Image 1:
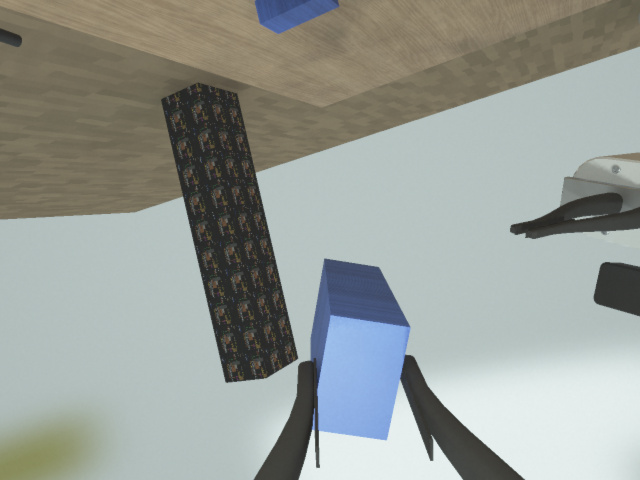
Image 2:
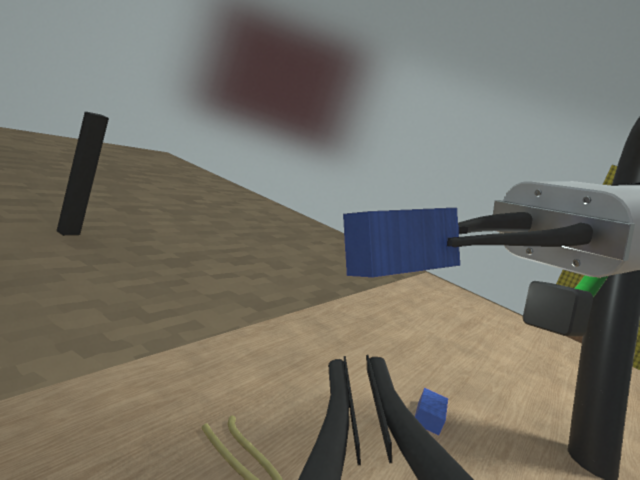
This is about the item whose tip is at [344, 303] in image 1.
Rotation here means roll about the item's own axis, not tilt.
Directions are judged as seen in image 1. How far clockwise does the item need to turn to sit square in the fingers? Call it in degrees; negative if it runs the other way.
-12.8

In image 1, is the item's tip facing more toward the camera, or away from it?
Away
